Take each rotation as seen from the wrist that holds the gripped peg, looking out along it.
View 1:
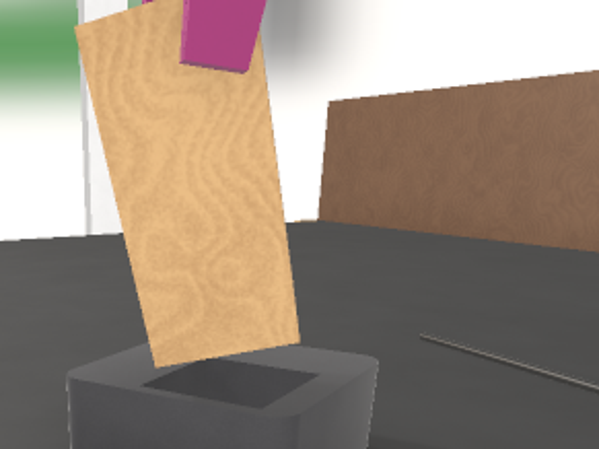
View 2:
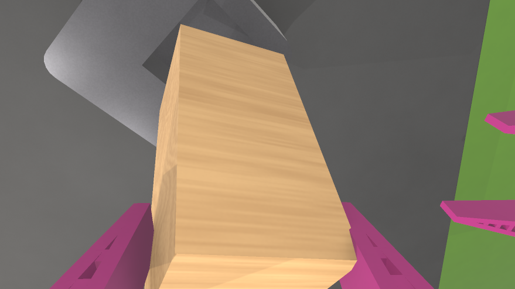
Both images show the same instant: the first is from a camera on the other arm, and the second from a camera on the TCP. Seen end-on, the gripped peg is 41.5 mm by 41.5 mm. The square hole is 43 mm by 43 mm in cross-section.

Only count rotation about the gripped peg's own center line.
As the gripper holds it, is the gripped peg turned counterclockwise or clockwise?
Clockwise
